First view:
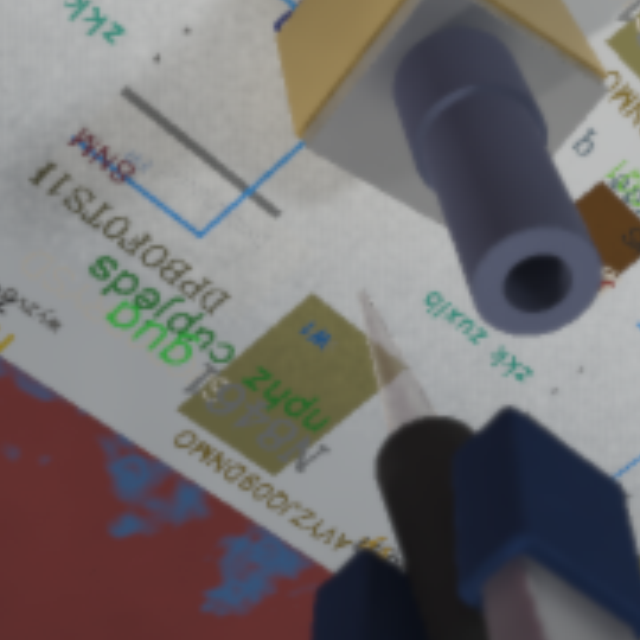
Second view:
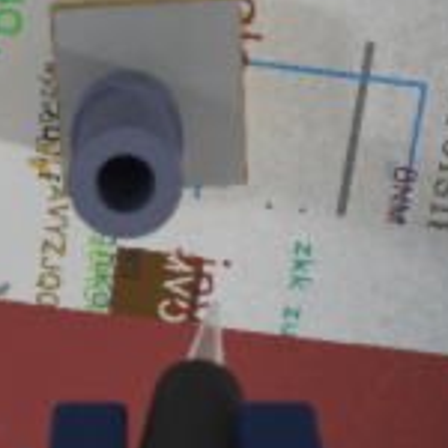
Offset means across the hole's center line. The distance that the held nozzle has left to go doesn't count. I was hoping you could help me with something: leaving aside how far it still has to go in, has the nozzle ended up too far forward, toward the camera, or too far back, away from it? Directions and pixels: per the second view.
back
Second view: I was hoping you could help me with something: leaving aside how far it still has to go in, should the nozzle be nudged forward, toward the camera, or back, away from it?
forward
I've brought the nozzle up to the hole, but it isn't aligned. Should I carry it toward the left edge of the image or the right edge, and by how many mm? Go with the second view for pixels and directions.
The left edge, 15.1 mm
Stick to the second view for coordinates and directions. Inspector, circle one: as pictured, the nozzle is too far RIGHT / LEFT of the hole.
Right
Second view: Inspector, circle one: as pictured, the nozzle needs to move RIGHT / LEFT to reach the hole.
Left
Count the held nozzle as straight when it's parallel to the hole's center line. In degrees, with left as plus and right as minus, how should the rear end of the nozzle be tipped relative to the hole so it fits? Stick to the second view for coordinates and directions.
-7°
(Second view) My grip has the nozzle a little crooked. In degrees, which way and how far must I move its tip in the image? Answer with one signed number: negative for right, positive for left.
7°
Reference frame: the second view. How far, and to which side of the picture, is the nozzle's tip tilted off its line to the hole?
7° to the right
